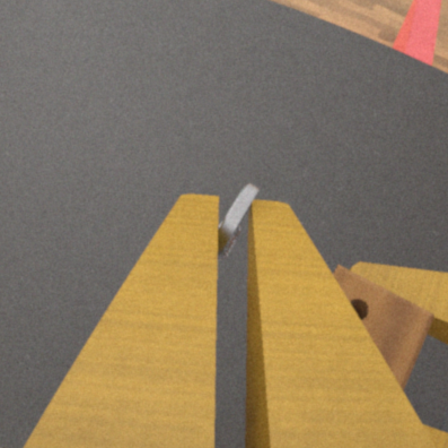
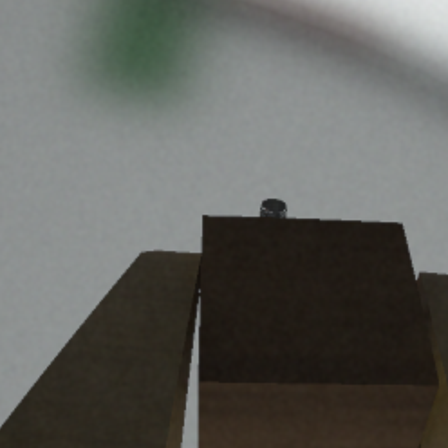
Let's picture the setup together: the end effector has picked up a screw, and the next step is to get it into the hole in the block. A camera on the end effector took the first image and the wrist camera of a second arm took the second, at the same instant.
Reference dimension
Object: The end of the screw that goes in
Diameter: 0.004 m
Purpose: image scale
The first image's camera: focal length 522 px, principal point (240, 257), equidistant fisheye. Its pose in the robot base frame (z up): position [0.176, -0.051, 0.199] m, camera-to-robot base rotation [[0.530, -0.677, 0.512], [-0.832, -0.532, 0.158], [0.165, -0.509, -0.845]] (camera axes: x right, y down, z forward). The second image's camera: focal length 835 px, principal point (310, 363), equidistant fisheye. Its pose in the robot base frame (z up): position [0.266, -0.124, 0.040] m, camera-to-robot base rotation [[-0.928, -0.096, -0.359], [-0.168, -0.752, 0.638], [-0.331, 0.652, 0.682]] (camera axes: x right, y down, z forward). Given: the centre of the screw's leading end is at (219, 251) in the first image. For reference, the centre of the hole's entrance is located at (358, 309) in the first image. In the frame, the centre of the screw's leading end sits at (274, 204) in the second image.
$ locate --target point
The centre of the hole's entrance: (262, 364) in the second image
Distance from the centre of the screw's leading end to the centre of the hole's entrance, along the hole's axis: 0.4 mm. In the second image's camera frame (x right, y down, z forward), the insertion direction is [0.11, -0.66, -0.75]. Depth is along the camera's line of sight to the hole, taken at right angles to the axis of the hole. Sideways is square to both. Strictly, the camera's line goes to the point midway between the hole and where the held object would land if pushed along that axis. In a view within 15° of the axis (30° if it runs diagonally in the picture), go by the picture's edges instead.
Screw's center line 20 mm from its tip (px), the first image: (235, 215)
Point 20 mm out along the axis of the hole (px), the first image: (387, 280)
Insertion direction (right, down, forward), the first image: [-0.04, 0.34, 0.94]
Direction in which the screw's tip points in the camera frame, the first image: [-0.18, 0.29, 0.94]
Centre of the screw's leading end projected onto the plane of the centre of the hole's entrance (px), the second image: (274, 202)
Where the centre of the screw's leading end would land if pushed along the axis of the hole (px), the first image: (219, 251)
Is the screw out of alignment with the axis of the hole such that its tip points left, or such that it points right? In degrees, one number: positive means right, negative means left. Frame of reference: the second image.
0
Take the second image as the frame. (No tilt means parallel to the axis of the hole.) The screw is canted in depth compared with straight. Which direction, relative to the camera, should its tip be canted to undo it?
Toward the camera
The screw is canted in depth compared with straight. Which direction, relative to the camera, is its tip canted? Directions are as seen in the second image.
Away from the camera
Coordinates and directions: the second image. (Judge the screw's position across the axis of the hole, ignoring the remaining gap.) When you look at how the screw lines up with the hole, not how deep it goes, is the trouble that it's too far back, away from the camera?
Yes
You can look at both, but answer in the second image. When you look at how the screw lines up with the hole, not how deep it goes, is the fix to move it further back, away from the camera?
No
